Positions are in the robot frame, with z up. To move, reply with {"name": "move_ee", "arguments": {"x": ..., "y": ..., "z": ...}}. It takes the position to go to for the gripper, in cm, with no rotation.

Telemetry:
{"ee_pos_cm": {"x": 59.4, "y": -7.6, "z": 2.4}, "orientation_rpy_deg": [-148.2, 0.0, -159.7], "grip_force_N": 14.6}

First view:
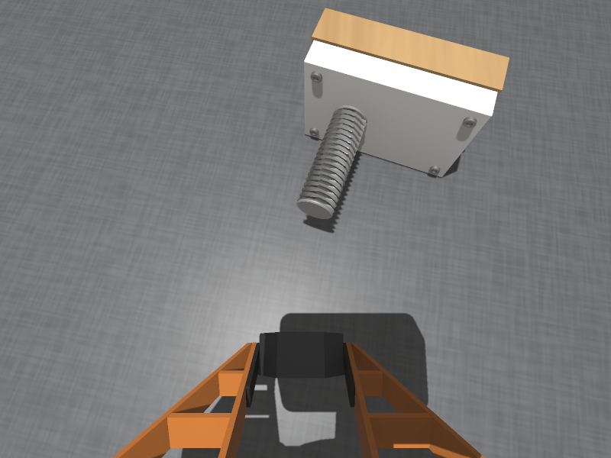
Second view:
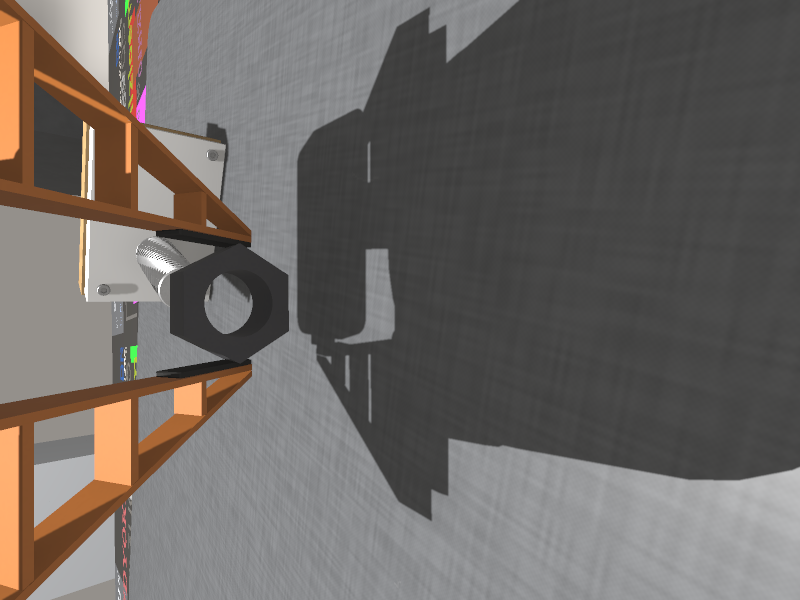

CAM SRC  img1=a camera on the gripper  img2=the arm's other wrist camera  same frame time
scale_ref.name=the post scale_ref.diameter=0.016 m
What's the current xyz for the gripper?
{"x": 59.4, "y": -7.6, "z": 2.4}
